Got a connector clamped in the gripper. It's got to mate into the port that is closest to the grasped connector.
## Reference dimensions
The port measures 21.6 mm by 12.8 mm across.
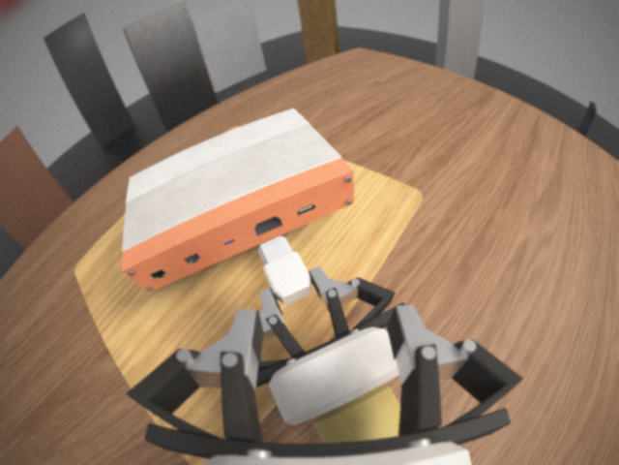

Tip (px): (272, 245)
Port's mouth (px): (267, 225)
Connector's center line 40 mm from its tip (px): (295, 292)
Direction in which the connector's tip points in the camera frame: [-0.43, -0.71, 0.56]
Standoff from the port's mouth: 21.5 mm
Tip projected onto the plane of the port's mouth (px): (262, 224)
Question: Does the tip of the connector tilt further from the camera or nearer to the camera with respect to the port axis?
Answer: Nearer
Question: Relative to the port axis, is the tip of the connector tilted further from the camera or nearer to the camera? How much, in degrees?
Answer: Nearer, 3°
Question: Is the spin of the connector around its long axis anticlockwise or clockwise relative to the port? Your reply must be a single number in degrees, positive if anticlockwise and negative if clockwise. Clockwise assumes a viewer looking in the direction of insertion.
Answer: 0
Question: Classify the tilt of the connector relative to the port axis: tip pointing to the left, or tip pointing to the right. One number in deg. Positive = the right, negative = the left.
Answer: -1
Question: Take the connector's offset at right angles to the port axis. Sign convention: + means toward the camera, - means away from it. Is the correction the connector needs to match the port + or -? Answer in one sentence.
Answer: The correction is -.
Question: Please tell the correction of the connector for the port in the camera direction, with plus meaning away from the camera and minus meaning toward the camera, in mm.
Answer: +3.5 mm
